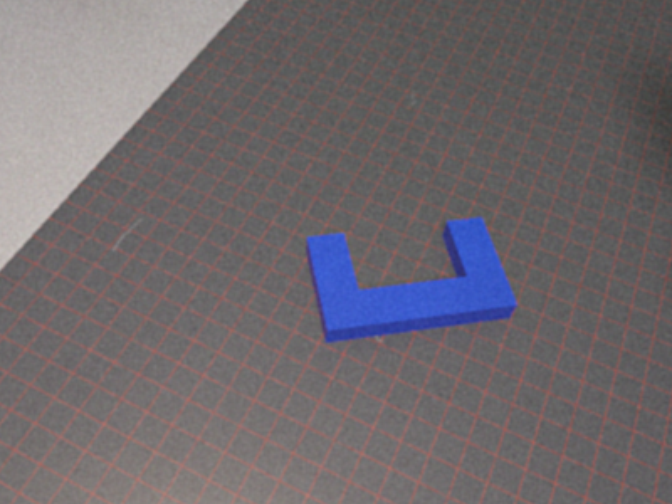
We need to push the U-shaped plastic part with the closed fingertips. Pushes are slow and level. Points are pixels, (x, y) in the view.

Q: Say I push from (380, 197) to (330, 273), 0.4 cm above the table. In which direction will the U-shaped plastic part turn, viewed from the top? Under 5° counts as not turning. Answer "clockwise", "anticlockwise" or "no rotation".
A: anticlockwise
